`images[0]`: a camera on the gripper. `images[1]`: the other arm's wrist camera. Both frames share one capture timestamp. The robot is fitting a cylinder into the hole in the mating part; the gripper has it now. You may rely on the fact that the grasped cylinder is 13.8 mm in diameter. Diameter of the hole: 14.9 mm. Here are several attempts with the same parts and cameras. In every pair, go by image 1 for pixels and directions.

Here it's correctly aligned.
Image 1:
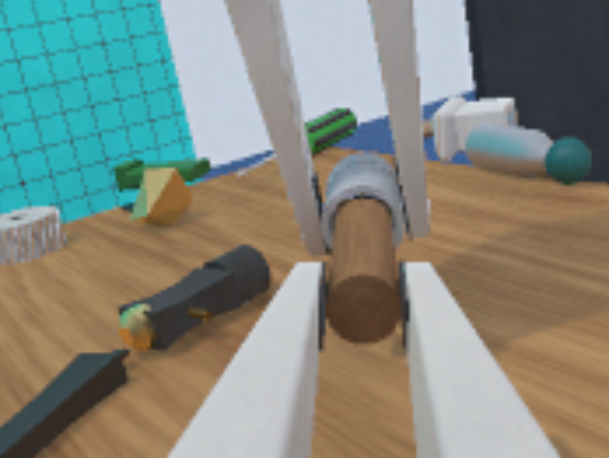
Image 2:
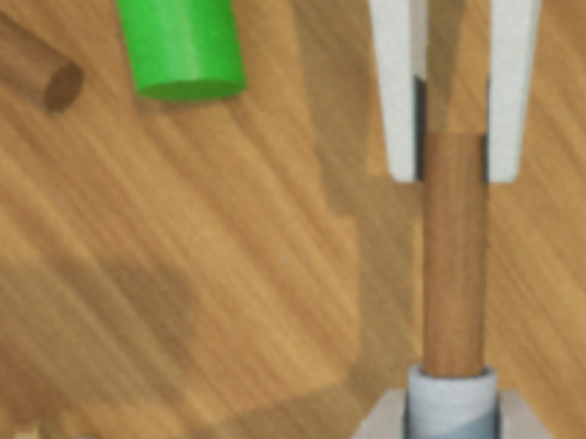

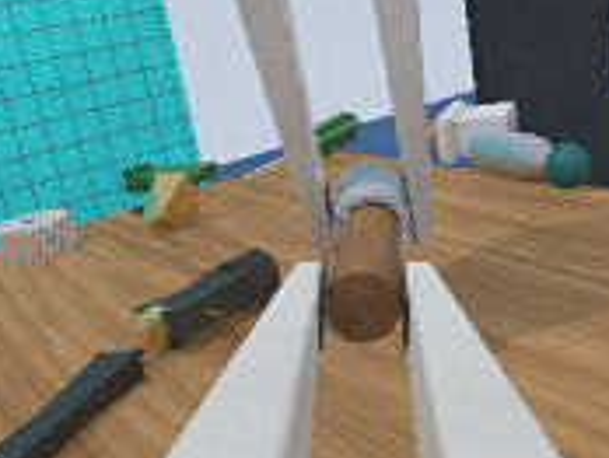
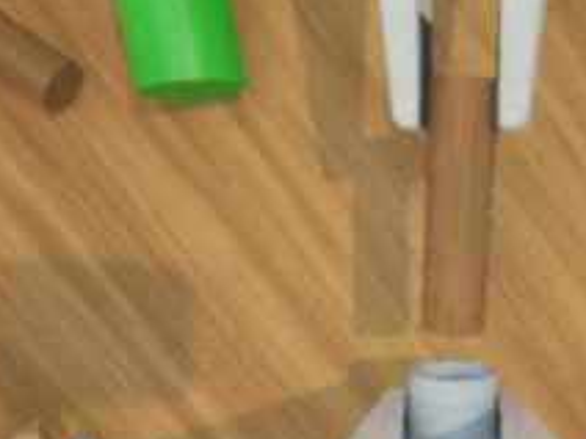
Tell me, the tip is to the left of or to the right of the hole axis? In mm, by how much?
0.2 mm left
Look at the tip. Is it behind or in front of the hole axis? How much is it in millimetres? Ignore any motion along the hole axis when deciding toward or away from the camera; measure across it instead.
2.6 mm in front
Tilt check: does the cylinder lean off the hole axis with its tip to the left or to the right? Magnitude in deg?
2 degrees right
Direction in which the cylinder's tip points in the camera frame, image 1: [0.05, -0.30, 0.95]
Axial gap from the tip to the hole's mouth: 10.0 mm

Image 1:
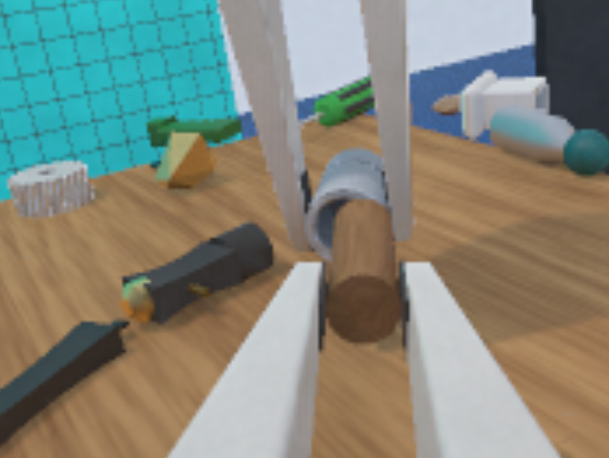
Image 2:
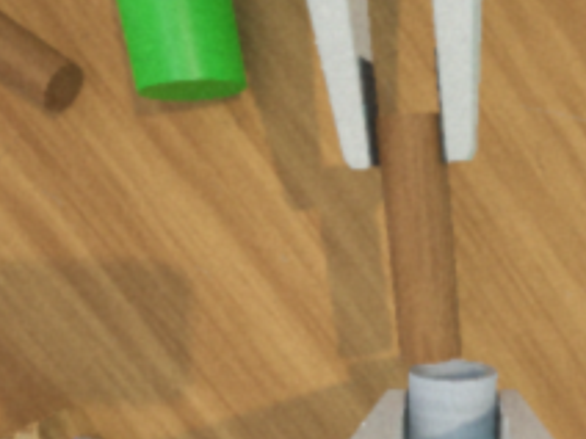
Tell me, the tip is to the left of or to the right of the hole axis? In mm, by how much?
4.1 mm right
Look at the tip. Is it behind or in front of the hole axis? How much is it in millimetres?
3.0 mm in front
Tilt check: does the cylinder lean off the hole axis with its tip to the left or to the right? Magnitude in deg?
4 degrees left
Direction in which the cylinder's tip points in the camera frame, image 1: [0.00, -0.34, 0.94]
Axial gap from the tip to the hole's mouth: 3.6 mm

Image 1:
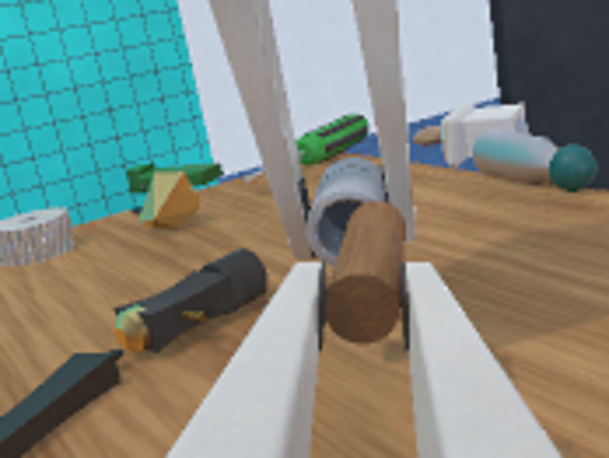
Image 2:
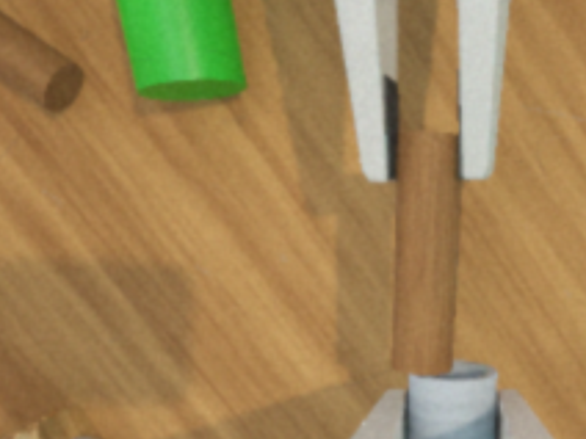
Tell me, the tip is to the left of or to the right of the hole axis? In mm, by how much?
6.9 mm right
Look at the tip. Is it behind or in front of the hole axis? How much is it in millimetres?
1.4 mm in front
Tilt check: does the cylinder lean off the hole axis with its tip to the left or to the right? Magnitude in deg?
2 degrees right
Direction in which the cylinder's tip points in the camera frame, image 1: [0.08, -0.33, 0.94]
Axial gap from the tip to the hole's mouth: 0.4 mm
